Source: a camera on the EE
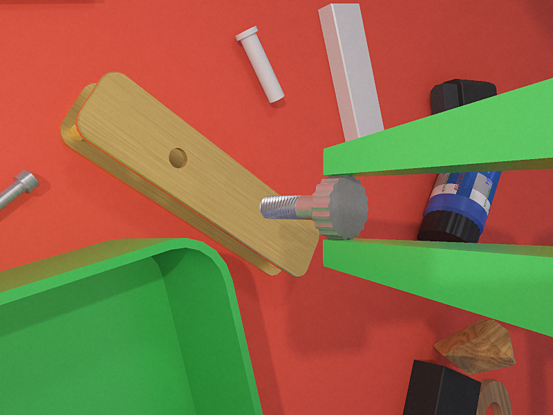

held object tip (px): (267, 207)
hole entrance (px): (178, 158)
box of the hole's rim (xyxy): [168, 147, 187, 168]
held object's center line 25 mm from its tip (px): (345, 207)
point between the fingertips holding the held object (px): (333, 207)
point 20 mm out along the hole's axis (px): (213, 149)
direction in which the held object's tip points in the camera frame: [-0.70, 0.00, 0.71]
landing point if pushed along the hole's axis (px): (187, 213)
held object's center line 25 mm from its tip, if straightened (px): (339, 201)
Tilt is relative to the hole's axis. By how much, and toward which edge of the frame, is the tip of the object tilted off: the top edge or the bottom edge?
3.5° toward the top edge
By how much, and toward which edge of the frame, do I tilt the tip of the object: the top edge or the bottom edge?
3.5° toward the bottom edge
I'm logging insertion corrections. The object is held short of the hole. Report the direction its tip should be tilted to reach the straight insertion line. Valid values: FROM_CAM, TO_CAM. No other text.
FROM_CAM
